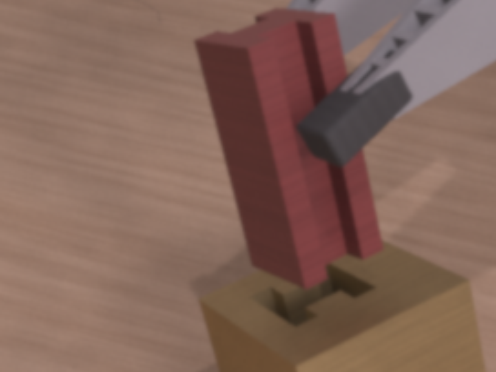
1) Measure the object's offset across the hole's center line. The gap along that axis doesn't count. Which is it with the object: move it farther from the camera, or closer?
Move it farther from the camera, 2.3 mm.

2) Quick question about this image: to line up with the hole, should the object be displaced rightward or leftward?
It should be displaced leftward.

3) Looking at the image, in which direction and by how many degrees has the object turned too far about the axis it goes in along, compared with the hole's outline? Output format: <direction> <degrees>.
counterclockwise 4
